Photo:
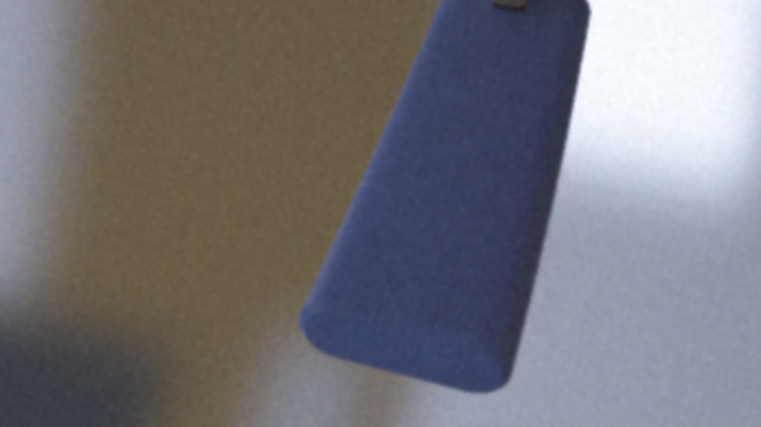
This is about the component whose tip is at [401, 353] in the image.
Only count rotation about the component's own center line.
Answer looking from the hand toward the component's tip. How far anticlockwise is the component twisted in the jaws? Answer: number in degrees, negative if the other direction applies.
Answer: 6
